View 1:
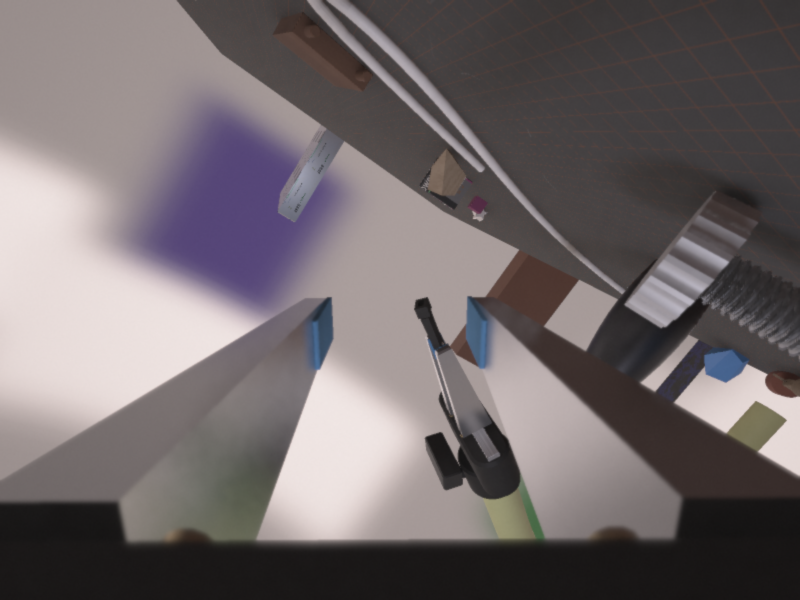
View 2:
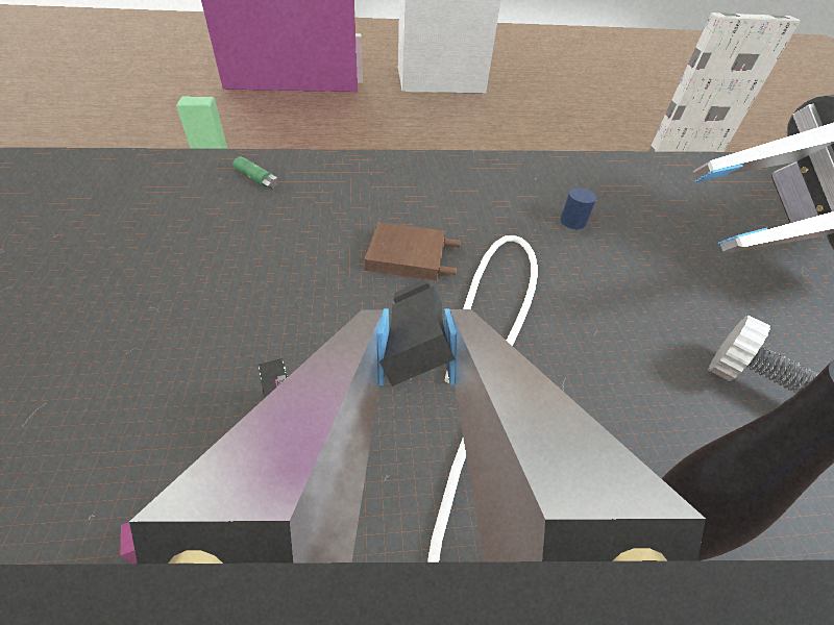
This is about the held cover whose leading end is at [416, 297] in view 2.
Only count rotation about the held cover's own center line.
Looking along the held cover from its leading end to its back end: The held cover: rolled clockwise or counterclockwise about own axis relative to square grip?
clockwise
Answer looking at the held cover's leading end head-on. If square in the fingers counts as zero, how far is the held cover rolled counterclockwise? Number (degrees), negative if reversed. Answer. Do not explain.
-25
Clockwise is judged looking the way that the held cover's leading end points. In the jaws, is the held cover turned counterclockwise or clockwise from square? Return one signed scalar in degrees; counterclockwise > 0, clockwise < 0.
25
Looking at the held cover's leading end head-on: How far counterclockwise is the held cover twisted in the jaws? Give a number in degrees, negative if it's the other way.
-25
